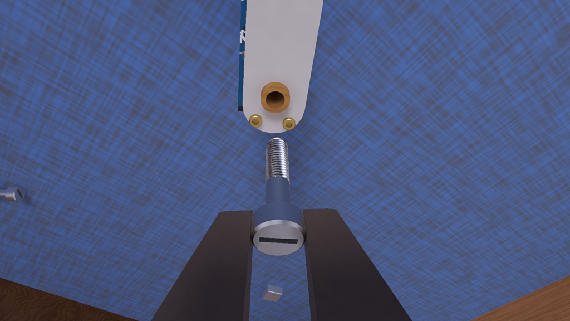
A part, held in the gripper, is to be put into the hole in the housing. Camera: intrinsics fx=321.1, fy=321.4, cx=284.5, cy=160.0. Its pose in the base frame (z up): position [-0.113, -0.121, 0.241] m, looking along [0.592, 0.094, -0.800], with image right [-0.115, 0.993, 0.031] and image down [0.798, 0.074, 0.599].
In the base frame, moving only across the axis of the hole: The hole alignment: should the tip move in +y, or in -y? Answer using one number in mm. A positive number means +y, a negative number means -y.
0.0
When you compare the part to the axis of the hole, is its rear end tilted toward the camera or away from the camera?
away
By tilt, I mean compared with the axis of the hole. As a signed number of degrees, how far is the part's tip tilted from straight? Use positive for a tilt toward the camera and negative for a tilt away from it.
+2°
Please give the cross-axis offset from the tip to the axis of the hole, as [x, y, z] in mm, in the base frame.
[3.0, 0.0, 0.0]
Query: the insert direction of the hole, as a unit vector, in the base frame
[0.00, 0.00, -1.00]
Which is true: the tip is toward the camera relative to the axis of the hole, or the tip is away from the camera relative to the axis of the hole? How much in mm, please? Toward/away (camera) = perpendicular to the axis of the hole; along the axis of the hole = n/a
toward, 3.0 mm
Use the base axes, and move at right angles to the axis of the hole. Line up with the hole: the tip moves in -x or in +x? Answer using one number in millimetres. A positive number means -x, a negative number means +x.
-3.0
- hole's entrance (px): [275, 100]
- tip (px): [277, 145]
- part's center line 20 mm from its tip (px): [277, 197]
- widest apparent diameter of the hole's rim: 19 px
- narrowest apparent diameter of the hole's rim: 17 px
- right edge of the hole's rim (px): [284, 99]
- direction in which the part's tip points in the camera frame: [-0.03, -0.63, 0.78]
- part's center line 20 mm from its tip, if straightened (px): [278, 194]
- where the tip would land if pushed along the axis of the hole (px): [276, 92]
